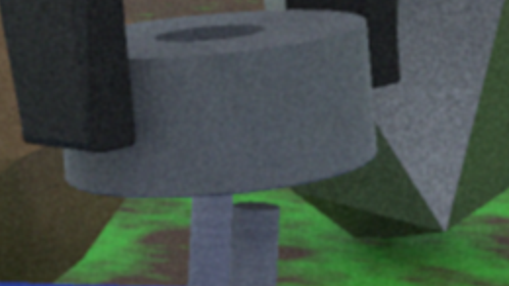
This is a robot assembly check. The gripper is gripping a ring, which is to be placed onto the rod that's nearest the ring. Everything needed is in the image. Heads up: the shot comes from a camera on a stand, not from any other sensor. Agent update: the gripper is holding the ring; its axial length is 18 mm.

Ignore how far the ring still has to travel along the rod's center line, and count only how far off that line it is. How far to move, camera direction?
3.0 mm away from the camera.
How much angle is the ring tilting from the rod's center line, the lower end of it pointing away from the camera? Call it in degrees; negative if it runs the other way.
1
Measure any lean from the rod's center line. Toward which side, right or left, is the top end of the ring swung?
left
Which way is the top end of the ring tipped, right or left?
It's tipped left.
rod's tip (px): [256, 205]
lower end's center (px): [221, 164]
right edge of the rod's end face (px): [279, 207]
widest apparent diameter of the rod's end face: 48 px
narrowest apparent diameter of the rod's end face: 9 px
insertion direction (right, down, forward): [-0.05, 1.00, 0.09]
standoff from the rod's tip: 5.9 mm
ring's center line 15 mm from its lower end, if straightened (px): [226, 53]
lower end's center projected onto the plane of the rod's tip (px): [219, 208]
